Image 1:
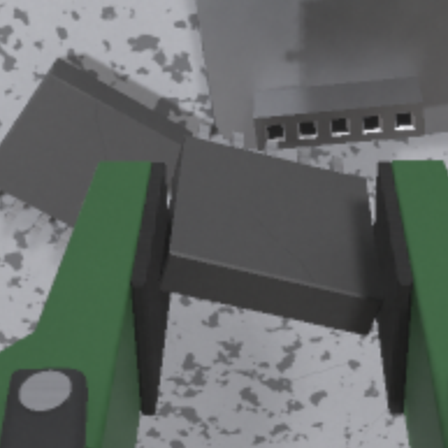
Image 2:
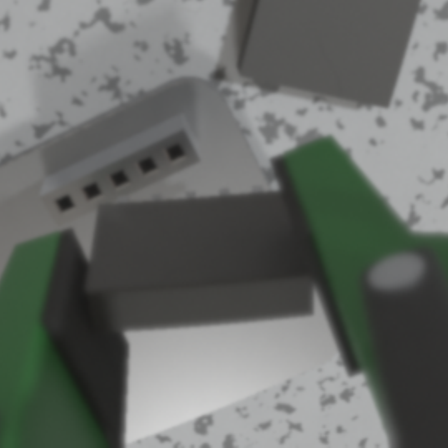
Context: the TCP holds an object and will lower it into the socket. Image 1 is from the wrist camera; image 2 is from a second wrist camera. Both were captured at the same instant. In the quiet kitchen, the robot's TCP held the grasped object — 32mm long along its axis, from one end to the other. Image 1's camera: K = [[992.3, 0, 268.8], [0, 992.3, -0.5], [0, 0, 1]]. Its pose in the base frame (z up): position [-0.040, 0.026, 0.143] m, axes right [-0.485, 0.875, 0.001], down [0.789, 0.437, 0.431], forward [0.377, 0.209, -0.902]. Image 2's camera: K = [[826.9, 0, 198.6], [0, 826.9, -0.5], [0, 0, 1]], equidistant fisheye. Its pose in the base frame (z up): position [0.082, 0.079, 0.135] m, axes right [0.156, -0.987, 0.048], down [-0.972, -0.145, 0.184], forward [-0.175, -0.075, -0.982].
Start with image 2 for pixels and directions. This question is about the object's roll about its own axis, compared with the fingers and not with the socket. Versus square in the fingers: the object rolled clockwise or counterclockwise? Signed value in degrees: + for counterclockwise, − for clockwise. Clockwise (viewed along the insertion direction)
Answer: -16.5
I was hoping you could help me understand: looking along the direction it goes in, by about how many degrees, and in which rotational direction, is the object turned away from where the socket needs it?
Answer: 22.5° clockwise
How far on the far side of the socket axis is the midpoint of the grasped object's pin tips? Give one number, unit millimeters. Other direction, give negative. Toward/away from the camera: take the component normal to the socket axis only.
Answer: -1.4
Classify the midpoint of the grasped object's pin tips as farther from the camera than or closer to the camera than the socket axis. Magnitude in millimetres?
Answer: closer, 1.4 mm
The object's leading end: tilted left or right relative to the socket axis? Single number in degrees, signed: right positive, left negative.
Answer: 0.0
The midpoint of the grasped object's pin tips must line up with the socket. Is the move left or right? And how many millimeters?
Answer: left, 11.2 mm
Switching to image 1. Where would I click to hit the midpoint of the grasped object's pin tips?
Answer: (270, 145)
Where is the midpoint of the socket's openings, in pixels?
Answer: (339, 127)
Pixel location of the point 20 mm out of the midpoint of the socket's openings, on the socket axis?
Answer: (348, 205)
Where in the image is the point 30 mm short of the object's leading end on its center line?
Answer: (270, 285)
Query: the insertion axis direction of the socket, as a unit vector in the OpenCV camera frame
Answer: [0.00, -0.43, 0.90]
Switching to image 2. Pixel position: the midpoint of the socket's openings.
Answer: (119, 179)
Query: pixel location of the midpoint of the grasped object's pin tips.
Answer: (190, 195)
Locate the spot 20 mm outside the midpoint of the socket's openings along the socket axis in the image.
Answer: (113, 235)
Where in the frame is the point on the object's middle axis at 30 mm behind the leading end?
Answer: (200, 298)
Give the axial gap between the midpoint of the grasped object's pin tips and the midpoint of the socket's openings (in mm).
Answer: 9.2 mm
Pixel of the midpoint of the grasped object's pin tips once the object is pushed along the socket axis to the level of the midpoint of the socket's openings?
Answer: (188, 172)
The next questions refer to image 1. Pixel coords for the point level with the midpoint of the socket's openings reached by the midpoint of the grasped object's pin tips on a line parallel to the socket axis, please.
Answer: (270, 111)
